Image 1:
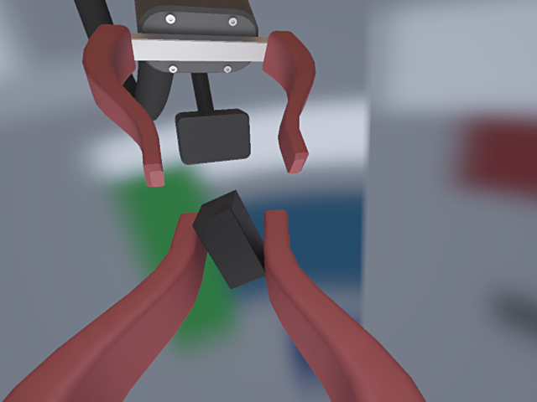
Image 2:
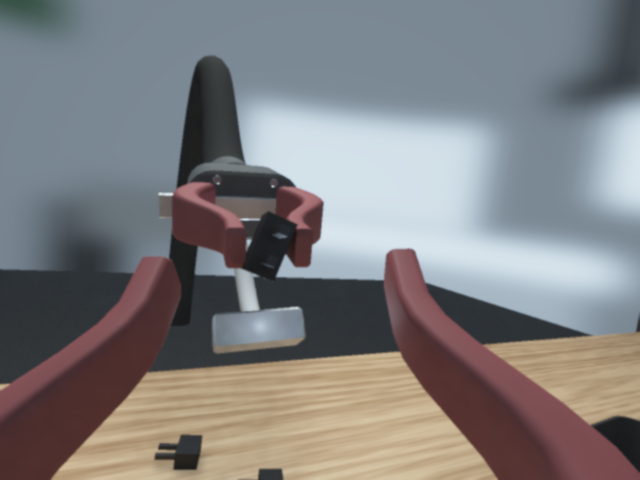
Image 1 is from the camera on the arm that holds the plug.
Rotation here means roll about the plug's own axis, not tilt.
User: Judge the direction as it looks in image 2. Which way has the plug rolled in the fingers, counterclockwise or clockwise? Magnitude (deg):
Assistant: 23° clockwise
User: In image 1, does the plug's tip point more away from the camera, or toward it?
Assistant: Away
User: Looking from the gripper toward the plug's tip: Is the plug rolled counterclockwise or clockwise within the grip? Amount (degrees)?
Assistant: 23° counterclockwise
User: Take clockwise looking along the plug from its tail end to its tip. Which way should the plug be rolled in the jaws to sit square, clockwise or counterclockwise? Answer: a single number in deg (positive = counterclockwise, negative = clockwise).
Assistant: -23
